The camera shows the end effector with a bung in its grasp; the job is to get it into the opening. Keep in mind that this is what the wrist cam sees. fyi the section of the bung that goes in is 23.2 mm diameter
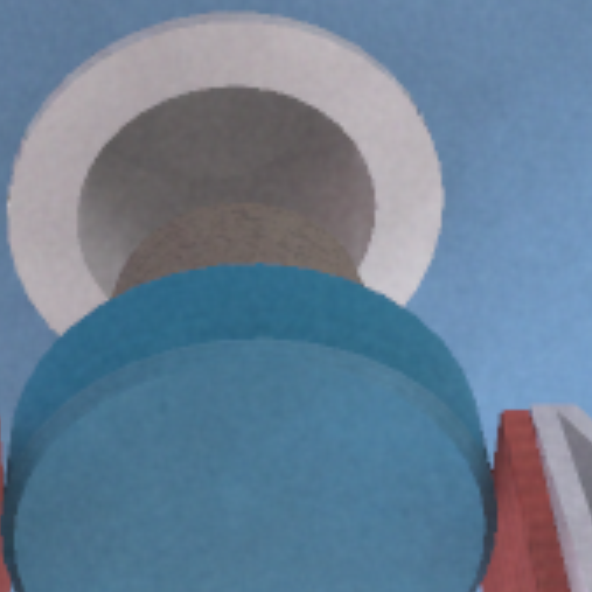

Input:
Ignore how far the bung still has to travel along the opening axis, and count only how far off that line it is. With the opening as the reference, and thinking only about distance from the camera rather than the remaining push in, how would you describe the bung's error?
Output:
Further from the camera than the target
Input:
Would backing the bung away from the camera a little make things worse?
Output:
Yes
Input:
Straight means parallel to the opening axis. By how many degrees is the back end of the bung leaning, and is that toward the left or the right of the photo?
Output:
3.5°, toward the left.
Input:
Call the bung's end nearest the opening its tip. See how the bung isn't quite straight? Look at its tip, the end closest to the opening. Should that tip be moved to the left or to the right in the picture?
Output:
Left
